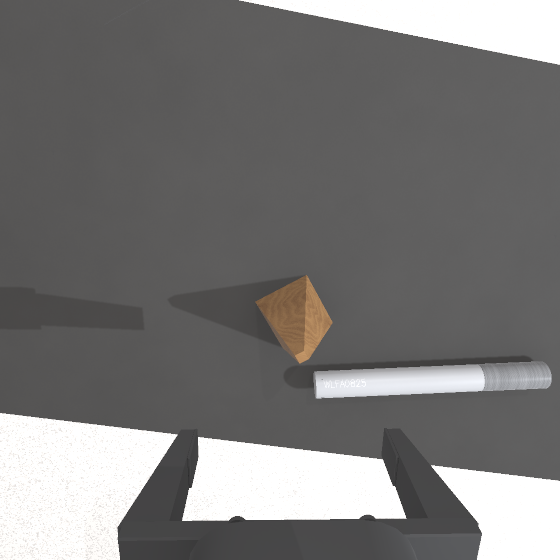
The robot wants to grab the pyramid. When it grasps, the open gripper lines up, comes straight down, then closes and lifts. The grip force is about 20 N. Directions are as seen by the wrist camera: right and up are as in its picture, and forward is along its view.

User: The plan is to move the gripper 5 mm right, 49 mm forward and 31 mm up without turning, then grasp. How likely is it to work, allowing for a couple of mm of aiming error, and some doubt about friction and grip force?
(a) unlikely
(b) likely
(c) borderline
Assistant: b

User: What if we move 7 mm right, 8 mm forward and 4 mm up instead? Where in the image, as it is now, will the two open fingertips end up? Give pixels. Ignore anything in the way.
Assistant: [220, 425] and [396, 425]

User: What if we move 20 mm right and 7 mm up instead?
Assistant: [251, 425] and [435, 424]

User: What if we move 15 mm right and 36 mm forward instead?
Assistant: [244, 413] and [395, 412]

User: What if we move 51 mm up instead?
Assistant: [198, 308] and [382, 309]

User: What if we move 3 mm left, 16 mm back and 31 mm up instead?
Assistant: [181, 370] and [385, 370]

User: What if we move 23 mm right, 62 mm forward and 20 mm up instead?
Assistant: [264, 359] and [397, 359]

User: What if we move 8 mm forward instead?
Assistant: [200, 435] and [377, 434]
